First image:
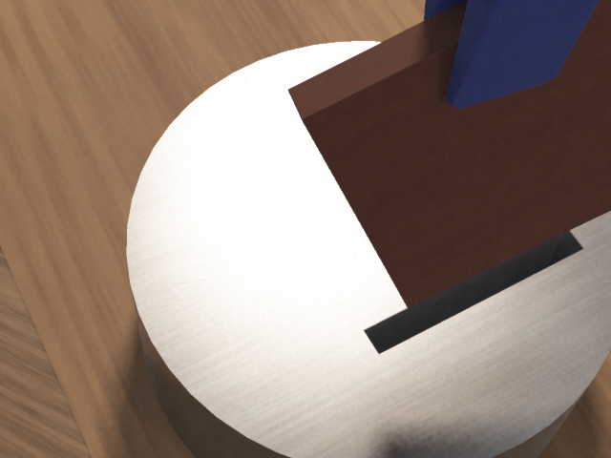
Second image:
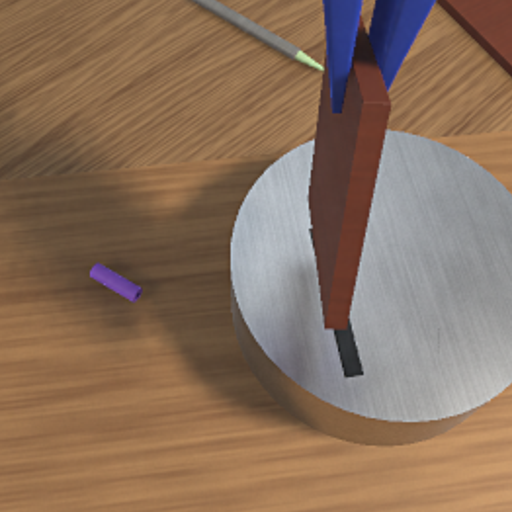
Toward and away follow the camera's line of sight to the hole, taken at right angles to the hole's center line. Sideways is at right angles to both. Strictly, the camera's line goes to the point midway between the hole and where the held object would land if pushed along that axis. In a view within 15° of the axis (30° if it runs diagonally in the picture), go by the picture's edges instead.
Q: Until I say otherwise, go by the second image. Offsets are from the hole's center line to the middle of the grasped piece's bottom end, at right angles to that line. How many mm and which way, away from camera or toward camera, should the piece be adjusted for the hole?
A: 3.3 mm away from the camera.
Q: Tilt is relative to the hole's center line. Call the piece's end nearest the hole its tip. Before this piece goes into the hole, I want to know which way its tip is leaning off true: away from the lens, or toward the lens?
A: Toward the lens
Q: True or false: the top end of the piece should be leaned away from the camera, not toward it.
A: False
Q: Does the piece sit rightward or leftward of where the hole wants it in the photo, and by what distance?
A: Leftward, 6.8 mm
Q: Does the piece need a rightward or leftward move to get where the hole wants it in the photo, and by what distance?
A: Rightward, 6.8 mm
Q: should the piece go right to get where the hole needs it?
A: yes
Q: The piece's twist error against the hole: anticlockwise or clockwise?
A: The twist error is clockwise.
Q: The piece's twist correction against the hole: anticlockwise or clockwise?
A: The twist correction is anticlockwise.
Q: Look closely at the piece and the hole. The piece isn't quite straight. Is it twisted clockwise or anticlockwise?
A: clockwise
